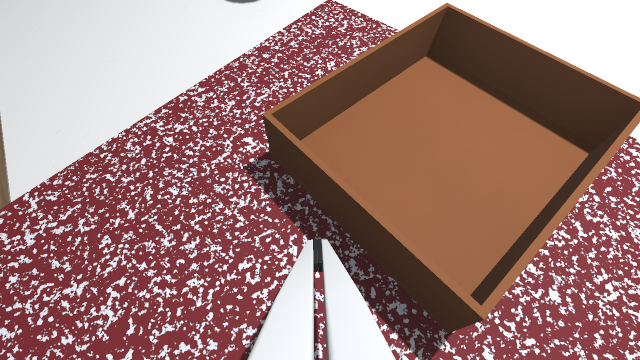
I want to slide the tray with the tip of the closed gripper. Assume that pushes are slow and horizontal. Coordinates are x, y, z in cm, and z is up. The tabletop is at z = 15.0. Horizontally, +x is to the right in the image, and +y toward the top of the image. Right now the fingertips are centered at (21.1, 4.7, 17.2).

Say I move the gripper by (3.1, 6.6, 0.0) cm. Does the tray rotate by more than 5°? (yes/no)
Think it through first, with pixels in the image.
The push goes from (317, 243) to (363, 149).
In the image, it goes mostly up.
The center of mass is at (443, 141). Projected to the push's height, it's at (446, 134).
The push's line passes left of the center of mass.
Pushing up, left of the center of mass, turns it clockwise.
Answer: yes
